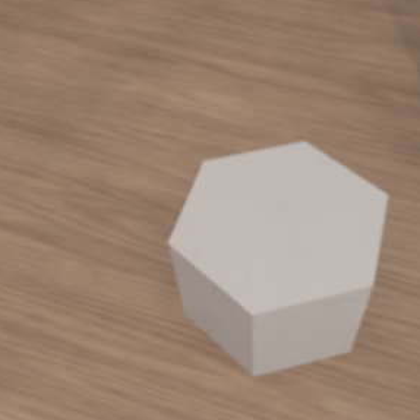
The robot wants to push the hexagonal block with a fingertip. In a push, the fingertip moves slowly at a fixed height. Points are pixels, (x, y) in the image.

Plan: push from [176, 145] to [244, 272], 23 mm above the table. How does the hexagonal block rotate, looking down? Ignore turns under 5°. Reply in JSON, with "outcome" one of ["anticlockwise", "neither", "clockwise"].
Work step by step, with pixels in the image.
In the image, it goes mostly down.
The center of mass is at [278, 258].
The push's line passes left of the center of mass.
Pushing down, left of the center of mass, turns it counterclockwise.
Answer: {"outcome": "anticlockwise"}
